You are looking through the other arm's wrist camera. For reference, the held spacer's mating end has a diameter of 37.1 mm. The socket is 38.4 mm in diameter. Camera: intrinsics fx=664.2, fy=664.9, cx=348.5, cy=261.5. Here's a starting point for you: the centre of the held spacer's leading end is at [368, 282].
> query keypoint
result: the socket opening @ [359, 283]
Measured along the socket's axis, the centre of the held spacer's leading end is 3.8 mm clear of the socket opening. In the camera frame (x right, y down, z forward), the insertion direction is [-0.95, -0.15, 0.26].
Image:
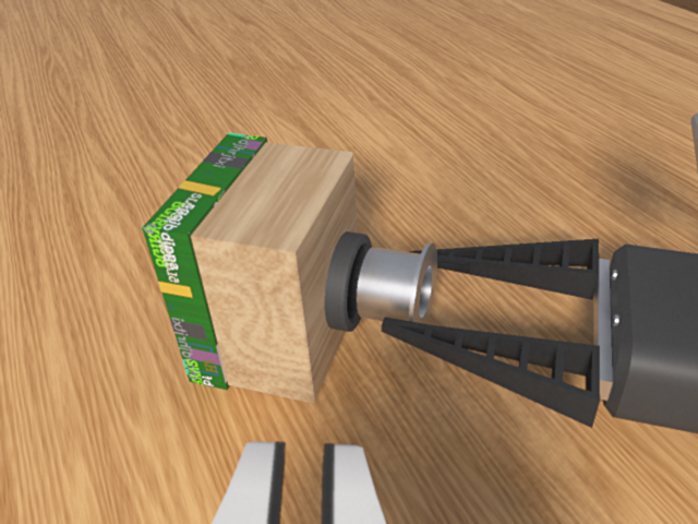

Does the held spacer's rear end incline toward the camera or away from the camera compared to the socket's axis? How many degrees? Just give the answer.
2° toward
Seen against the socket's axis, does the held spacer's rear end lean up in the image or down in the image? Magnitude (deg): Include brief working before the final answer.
Leading end at [368, 282]
30 mm back along its center line: [425, 291]
If it were straight, that would be at [425, 291]
The difference has a component of 0.3 px down in the image
At about 1.98 px/mm, that's 0.3 / 1.98 = 0.2 mm
Its rear end leans asin(0.2 / 30) = 0° that way
Answer: 0°
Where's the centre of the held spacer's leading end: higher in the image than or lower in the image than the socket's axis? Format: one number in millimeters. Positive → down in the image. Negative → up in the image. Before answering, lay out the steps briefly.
Leading end at [368, 282], socket at [359, 283]
Gap along the axis ≈ 3.8 mm
Pushed straight in, it lands at [361, 281]
Its miss has a component of 2.5 px up in the image
Scale that way ≈ 1.94 px/mm
Offset = 2.5 / 1.94 = 1.3 mm
Answer: -1.3
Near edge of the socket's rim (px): [349, 281]
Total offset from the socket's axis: 4.4 mm
